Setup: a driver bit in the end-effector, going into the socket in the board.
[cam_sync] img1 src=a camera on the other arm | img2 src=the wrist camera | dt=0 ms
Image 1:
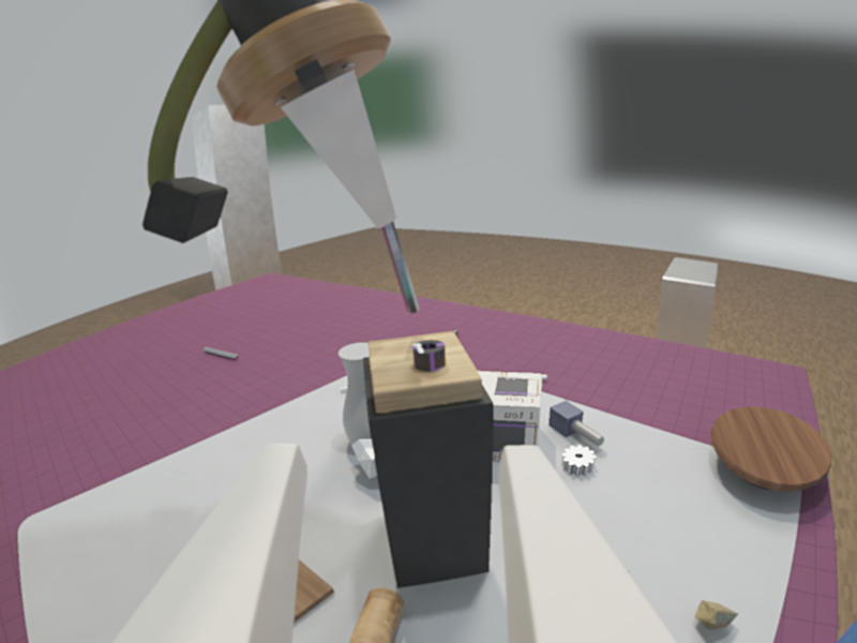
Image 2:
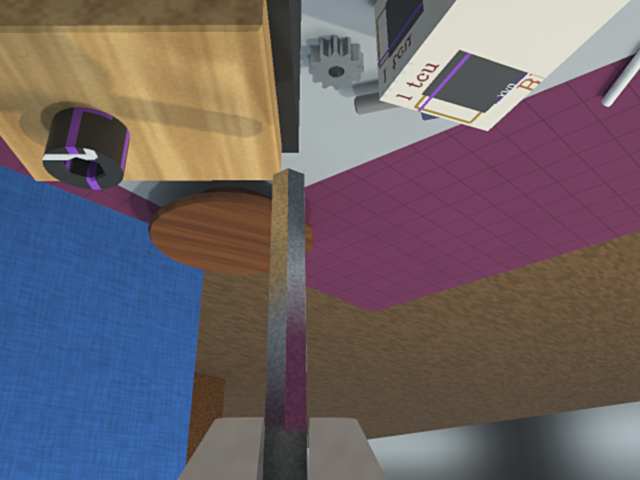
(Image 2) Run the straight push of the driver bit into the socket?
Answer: No. Tilt the driver bit's back end 11.5° away from the viewer, pivoting on its leading end. Move the driver bit 35 mm to the left and 10 mm away from the viewer. Then push it straight in.

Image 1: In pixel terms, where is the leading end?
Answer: (413, 311)

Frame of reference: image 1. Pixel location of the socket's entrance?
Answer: (428, 345)

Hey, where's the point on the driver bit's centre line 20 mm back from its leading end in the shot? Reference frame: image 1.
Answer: (402, 273)

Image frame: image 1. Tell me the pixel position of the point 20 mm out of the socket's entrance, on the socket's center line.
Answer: (425, 299)

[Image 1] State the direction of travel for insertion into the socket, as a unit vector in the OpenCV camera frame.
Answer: [0.07, 0.93, 0.35]

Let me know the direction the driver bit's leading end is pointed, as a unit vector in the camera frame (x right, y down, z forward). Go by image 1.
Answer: [0.27, 0.90, 0.34]

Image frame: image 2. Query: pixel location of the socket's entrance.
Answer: (83, 169)

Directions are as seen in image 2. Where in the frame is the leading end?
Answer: (289, 179)

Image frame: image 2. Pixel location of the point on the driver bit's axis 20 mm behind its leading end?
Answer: (288, 273)

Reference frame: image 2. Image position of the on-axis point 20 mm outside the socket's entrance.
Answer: (62, 272)

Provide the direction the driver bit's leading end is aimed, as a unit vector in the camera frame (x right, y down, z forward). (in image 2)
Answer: [-0.02, -0.78, 0.62]

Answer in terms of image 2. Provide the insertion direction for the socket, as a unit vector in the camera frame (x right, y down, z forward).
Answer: [0.00, -0.89, 0.45]

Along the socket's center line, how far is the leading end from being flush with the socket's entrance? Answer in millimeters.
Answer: 3 mm

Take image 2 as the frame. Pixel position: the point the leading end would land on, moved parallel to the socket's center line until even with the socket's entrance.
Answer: (289, 166)

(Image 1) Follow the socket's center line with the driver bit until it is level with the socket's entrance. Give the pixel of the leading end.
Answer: (414, 317)

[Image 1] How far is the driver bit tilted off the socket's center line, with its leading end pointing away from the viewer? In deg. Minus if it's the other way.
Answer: 0.1

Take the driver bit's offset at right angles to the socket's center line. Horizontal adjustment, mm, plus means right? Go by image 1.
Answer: 5 mm

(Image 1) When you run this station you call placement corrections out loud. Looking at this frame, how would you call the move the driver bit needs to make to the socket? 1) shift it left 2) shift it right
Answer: 2
